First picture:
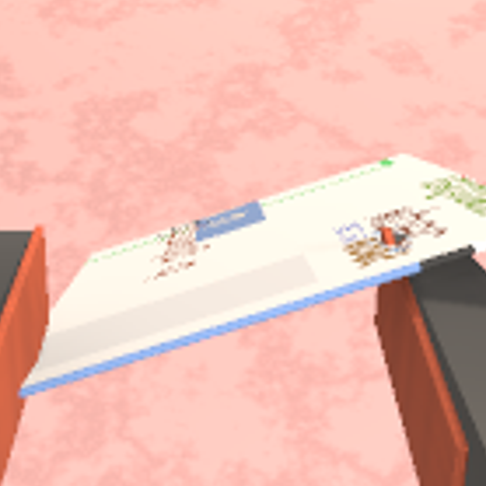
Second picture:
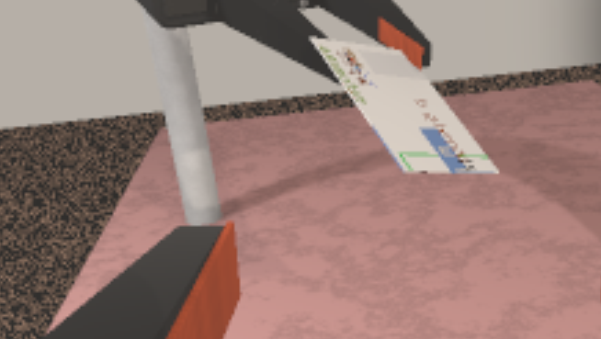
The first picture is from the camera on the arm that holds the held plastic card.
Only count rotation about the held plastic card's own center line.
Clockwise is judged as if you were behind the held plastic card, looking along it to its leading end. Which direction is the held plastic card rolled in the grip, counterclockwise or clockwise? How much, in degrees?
Counterclockwise, 18.5 degrees
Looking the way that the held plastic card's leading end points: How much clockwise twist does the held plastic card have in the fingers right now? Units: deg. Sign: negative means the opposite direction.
-18.5
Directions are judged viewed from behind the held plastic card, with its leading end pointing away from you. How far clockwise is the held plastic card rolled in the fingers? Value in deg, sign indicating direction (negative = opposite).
-18.5
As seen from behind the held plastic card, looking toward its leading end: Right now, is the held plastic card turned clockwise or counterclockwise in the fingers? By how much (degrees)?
Counterclockwise, 18.5 degrees
